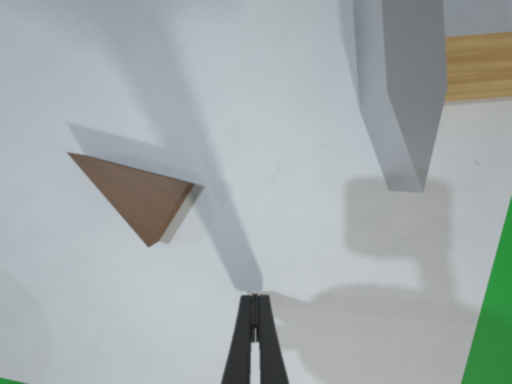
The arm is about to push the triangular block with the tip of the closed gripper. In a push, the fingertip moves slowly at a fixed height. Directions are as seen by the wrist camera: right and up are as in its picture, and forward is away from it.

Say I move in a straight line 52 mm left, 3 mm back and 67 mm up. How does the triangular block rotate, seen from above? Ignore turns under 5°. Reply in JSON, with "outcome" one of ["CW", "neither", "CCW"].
{"outcome": "CCW"}
